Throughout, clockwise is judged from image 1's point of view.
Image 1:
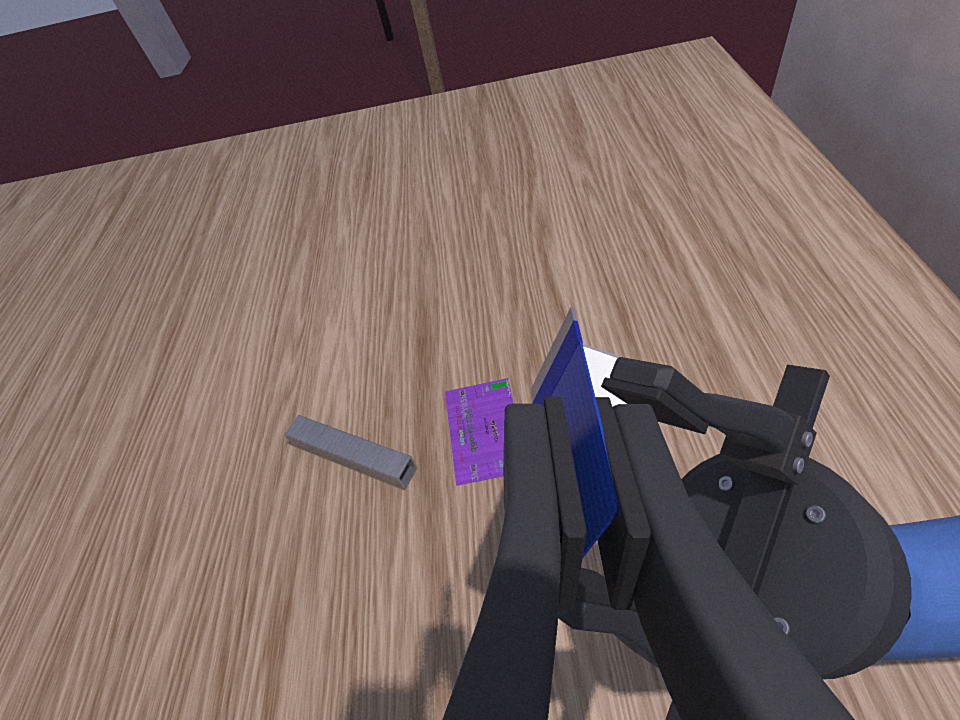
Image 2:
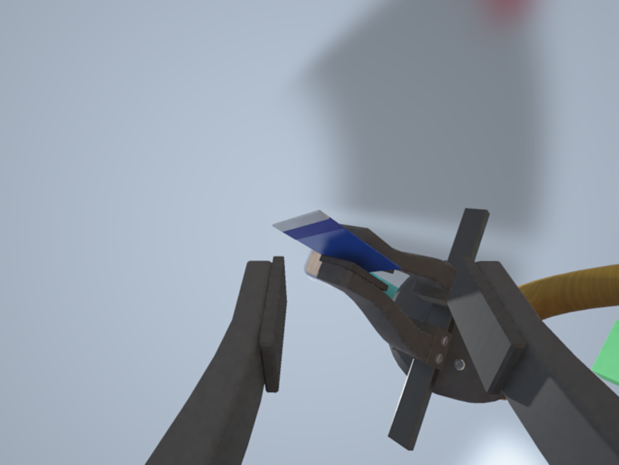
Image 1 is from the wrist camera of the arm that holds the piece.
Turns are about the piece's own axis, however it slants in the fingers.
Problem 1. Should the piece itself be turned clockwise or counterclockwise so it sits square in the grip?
Counterclockwise
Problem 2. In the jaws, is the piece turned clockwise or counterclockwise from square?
Clockwise
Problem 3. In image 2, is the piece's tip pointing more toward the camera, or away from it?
Toward
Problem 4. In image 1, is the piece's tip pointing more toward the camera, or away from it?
Away
